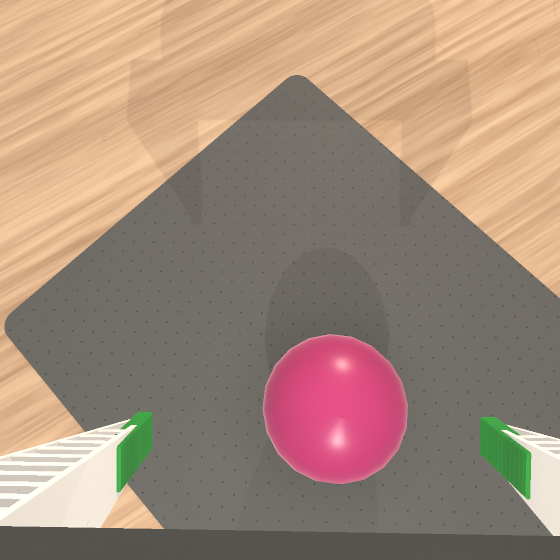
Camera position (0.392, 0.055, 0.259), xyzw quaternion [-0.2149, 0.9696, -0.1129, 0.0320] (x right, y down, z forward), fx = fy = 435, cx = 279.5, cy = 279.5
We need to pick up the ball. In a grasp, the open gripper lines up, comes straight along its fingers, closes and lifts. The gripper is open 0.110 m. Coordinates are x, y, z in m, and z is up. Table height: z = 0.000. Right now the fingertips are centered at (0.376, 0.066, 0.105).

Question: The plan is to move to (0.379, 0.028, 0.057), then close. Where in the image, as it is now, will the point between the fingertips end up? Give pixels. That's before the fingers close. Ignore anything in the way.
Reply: (335, 342)

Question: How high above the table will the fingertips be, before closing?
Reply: 0.057 m

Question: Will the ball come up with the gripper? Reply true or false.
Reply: false
